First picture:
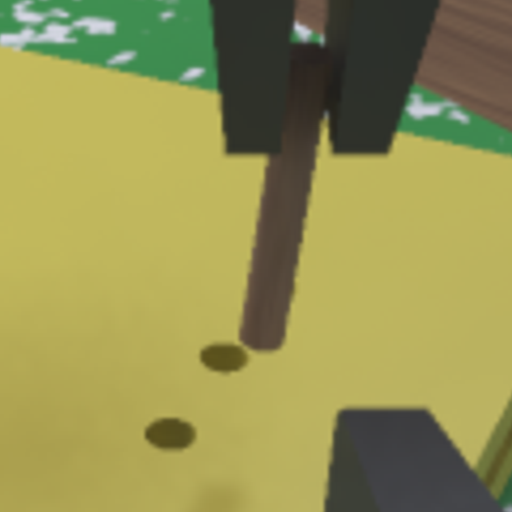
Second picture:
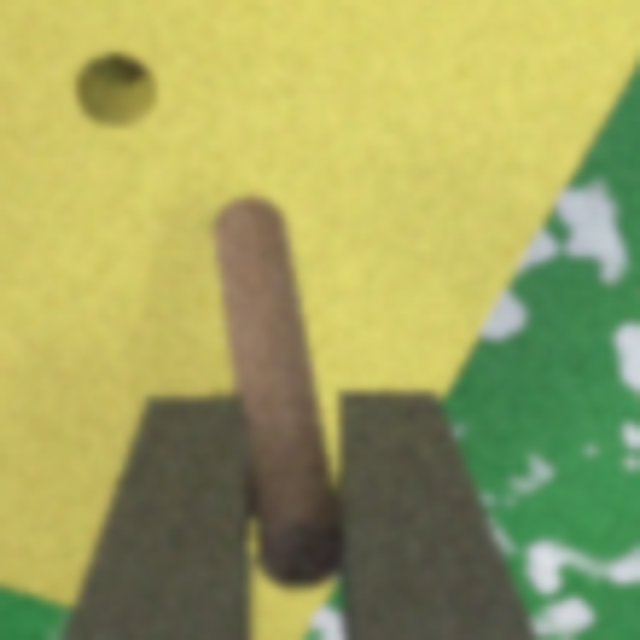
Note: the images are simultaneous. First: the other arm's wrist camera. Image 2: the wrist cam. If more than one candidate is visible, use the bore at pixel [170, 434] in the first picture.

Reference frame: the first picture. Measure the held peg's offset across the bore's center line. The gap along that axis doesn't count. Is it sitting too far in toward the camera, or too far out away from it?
Too far in toward the camera
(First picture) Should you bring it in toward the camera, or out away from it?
Out away from it
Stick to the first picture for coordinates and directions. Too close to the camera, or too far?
Too close.
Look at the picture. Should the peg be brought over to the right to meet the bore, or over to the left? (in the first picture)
left
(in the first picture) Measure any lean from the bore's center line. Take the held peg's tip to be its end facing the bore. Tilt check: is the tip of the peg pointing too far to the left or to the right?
left
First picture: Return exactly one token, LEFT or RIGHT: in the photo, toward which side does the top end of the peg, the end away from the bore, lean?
RIGHT
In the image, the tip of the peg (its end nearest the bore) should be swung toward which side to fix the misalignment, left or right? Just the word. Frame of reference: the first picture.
right
